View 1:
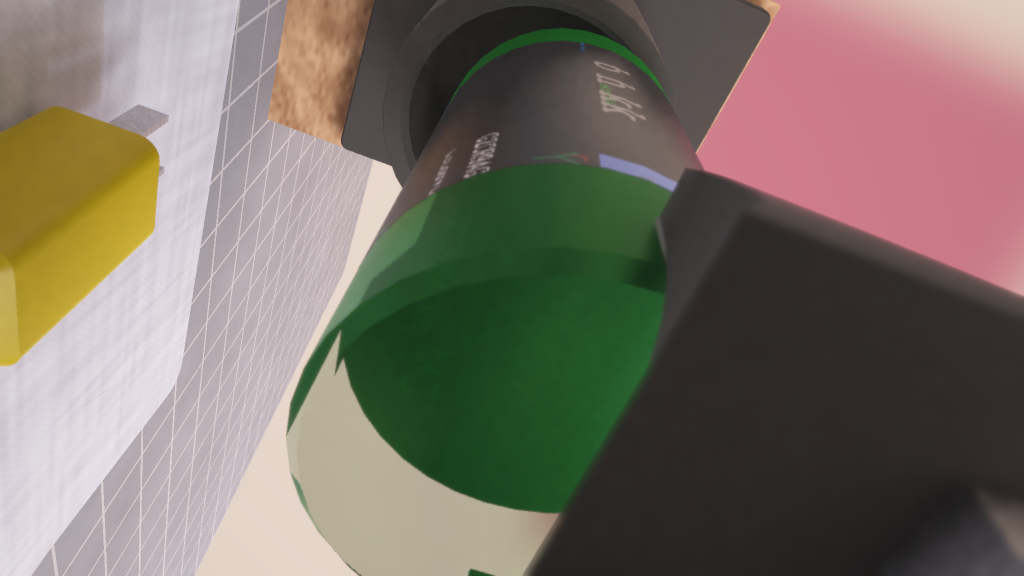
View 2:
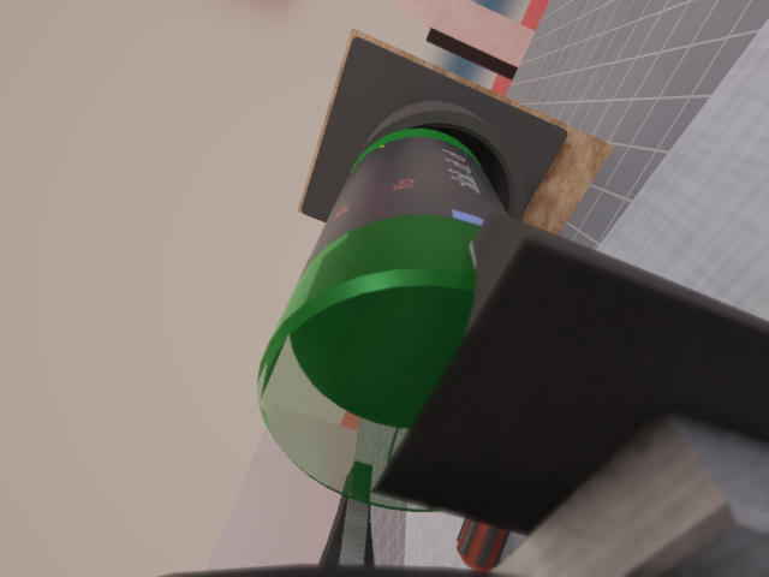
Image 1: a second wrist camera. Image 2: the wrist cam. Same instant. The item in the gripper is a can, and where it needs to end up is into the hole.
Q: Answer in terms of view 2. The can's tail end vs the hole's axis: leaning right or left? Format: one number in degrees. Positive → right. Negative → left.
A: -0.4
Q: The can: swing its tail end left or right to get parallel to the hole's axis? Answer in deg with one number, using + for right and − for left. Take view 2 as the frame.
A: 0.4
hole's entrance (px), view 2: (434, 206)
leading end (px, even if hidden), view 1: (558, 147)
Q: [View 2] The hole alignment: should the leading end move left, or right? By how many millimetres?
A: right, 8.4 mm
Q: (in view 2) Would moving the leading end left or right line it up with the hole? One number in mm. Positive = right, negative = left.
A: 8.4
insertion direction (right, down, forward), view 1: [0.06, -0.56, 0.83]
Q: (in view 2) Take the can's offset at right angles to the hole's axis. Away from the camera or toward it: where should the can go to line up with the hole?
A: Away from it
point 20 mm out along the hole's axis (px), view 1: (524, 164)
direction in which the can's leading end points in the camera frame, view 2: [0.06, -0.51, 0.86]
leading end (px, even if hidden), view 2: (415, 202)
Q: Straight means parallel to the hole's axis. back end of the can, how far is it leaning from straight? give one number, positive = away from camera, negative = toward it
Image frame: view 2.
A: +3.0°
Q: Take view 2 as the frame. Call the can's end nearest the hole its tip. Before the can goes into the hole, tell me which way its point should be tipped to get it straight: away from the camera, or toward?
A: Away
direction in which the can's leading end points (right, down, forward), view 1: [0.06, -0.51, 0.86]
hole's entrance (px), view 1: (527, 136)
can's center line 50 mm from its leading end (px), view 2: (416, 248)
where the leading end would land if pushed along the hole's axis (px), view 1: (558, 145)
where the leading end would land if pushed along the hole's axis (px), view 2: (415, 201)
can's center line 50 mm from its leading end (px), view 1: (556, 220)
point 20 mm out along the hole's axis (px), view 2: (436, 220)
